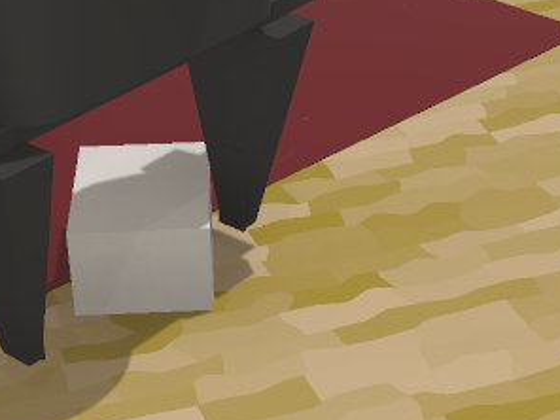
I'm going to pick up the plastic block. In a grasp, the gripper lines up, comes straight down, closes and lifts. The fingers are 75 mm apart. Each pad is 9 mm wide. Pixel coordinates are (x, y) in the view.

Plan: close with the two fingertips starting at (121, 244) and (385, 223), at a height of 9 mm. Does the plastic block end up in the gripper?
No.
